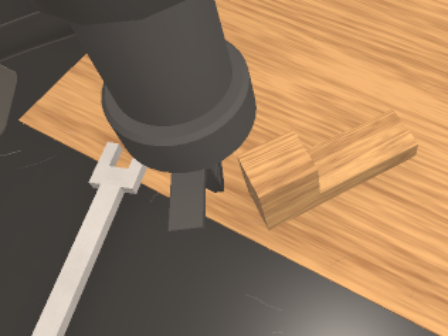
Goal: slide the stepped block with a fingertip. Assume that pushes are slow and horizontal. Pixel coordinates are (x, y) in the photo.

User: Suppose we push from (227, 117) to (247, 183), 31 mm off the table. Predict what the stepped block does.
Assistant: It slides, and turns counterclockwise by about 20° (seen from above).
